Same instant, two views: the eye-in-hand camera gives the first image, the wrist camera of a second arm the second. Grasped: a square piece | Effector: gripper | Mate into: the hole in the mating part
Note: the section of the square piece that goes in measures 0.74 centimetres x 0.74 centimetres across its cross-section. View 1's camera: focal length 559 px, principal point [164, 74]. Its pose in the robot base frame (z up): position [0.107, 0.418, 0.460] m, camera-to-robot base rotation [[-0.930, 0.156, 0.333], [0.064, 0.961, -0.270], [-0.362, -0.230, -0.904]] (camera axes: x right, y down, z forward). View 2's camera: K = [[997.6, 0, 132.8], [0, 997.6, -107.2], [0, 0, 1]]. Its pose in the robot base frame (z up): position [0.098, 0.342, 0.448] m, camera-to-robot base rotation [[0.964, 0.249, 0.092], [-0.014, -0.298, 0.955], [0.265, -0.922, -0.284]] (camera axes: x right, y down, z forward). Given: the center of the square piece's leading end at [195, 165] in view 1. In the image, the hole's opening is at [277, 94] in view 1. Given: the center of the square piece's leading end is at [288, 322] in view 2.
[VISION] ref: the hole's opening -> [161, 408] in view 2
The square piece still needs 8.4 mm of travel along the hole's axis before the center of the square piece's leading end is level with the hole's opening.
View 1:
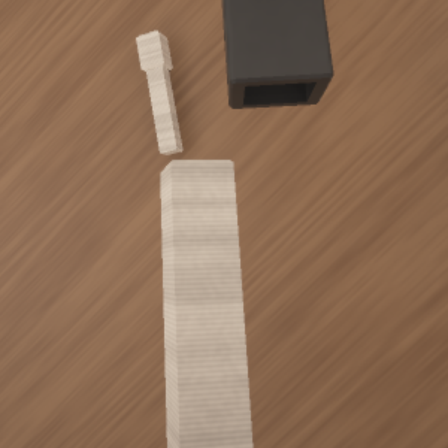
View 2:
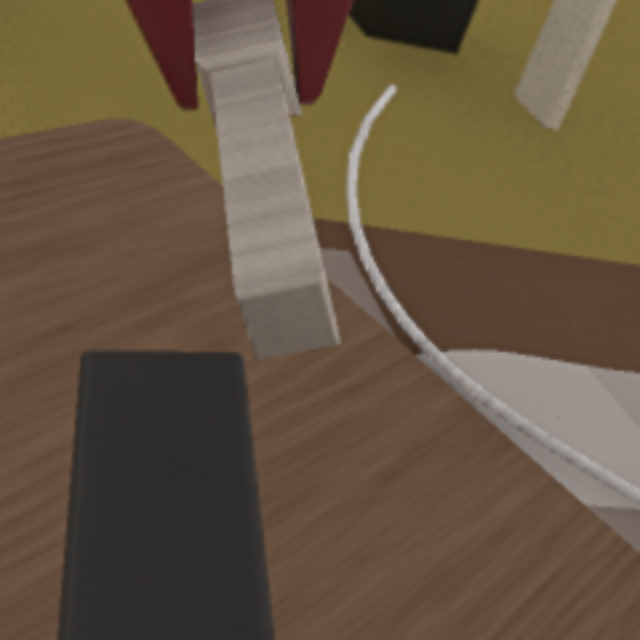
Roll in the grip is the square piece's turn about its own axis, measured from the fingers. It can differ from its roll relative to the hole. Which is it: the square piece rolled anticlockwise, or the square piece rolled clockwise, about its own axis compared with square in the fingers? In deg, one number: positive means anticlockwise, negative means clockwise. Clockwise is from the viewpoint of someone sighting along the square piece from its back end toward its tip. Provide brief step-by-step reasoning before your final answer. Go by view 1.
Across its tip, its midline runs from [165, 164] to [224, 165]
Square in the fingers, that would run from [164, 166] to [225, 163]
So it's rolled about 12° clockwise
Answer: -12
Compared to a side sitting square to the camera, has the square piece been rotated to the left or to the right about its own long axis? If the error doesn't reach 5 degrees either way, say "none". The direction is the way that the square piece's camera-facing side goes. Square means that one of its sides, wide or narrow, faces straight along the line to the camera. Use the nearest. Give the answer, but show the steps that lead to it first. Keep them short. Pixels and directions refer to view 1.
Across its tip, its midline runs from [165, 164] to [224, 165]
Square to the camera, that would run from [164, 166] to [225, 163]
So it's rolled about 13° to the right
Answer: right
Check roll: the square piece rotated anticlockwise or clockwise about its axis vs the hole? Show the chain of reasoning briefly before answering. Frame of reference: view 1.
Across its tip, its midline runs from [165, 164] to [224, 165]
Matched to the hole, that would run from [164, 166] to [225, 163]
So it's rolled about 16° clockwise
Answer: clockwise
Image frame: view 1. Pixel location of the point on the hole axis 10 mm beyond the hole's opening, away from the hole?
[285, 174]
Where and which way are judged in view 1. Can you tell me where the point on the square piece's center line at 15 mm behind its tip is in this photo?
[201, 297]
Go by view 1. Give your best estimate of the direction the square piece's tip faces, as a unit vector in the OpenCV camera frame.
[-0.03, -0.94, 0.33]
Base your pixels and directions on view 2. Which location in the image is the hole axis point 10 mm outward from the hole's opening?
[160, 309]
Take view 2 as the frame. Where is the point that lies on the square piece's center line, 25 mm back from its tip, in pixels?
[258, 144]
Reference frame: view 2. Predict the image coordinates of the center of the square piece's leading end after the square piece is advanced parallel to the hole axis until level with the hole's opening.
[303, 407]
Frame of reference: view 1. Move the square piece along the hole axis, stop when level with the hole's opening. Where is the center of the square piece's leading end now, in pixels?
[192, 98]
